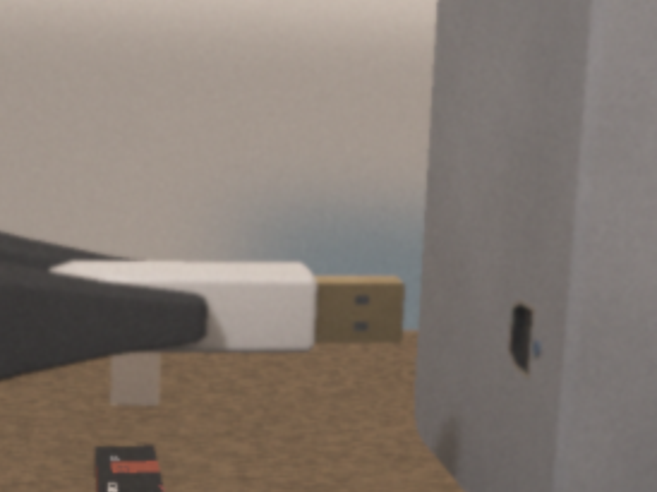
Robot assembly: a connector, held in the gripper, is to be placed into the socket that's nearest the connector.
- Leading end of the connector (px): (397,307)
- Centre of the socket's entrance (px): (520,335)
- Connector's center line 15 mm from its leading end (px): (285,306)
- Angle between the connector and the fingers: 0°
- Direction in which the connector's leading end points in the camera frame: [0.98, 0.00, 0.21]
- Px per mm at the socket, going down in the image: 7.6
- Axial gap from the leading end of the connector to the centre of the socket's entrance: 15.6 mm
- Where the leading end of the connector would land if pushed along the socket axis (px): (510,307)

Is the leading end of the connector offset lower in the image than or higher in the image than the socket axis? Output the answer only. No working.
Higher

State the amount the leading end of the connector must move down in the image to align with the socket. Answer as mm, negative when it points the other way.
+3.8

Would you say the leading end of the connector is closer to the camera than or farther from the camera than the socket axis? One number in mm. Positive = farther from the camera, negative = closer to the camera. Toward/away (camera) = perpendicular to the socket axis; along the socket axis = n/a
+4.3

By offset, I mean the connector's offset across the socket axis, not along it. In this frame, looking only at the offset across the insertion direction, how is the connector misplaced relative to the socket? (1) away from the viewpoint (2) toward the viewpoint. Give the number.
1
